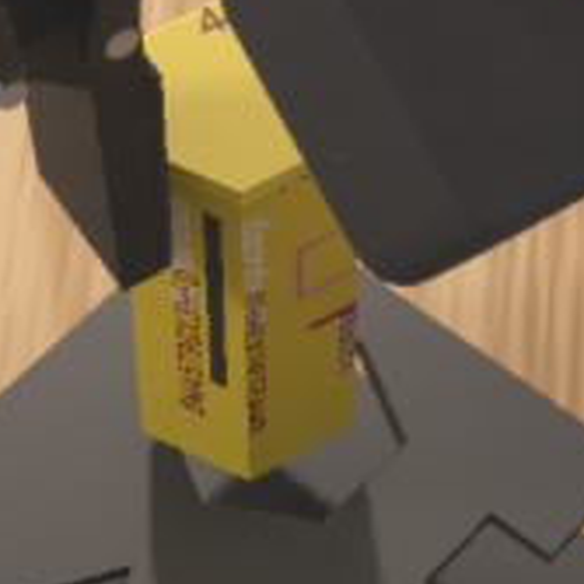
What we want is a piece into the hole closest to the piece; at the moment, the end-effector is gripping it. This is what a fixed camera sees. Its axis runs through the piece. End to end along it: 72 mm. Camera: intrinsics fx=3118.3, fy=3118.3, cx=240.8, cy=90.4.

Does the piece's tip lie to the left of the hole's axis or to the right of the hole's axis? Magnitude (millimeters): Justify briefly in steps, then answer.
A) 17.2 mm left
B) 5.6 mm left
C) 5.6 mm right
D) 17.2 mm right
Lower end at [246, 380], hole at [281, 420]
Gap along the axis ≈ 9.4 mm
Pushed straight in, it lands at [245, 414]
Its miss has a component of 35.9 px left
Scale that way ≈ 6.42 px/mm
Offset = 35.9 / 6.42 = 5.6 mm
So: B

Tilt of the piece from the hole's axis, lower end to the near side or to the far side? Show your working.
If it were straight, the piece would be seen about 34° from end-on
It's seen about 33° from end-on
Its top leans 34 - 33 = 1° to the near side, so its lower end points to the far side
So: far side

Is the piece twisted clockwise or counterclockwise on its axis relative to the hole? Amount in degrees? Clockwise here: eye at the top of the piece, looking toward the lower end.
clockwise, 18°

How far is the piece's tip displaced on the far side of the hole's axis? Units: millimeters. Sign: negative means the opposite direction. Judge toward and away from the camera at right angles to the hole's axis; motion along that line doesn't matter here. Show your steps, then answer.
Lower end at [246, 380], hole at [281, 420]
Gap along the axis ≈ 9.4 mm
Pushed straight in, it lands at [245, 414]
Its miss has a component of 4.3 px to the far side
Scale that way ≈ 5.36 px/mm
Offset = 4.3 / 5.36 = 0.8 mm
So: 0.8

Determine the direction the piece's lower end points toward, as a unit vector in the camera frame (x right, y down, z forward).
[0.02, 0.62, 0.78]

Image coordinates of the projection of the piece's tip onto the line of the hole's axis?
[282, 385]

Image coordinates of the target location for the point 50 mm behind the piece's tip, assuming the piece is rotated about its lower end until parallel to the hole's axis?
[250, 179]
